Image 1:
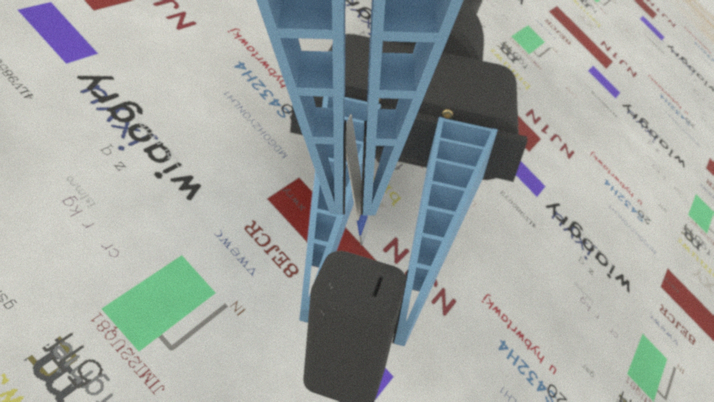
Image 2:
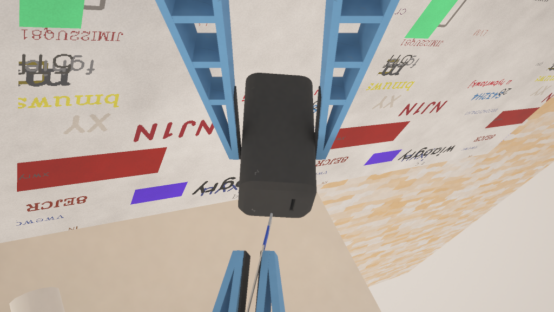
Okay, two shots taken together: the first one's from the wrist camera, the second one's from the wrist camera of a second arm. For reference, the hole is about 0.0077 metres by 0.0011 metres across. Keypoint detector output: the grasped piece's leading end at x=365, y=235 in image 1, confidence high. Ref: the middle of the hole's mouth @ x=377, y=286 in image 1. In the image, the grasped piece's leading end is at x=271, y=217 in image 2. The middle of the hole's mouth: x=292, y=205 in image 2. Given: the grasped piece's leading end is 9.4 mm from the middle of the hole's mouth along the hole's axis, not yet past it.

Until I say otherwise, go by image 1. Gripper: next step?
Swing the grasped piece's rear end 12° right and 3° away from the camera, pivoting on its tip. Shift the grasped piece 6.2 mm right and 9.6 mm towards the camera. Then push it straight in.
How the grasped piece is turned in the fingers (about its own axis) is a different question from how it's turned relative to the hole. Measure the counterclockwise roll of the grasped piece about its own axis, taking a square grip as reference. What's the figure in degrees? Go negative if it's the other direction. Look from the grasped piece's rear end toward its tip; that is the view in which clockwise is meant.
-15
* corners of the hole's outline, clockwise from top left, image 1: x=379, y=275, x=383, y=277, x=376, y=296, x=372, y=295
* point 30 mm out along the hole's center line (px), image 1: x=392, y=210
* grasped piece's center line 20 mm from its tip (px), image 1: x=356, y=184
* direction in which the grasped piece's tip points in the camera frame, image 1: [0.12, 0.72, 0.69]
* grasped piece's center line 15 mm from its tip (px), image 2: x=259, y=265
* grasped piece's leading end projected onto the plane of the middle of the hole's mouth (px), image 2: x=271, y=190
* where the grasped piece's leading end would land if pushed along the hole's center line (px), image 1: x=361, y=257
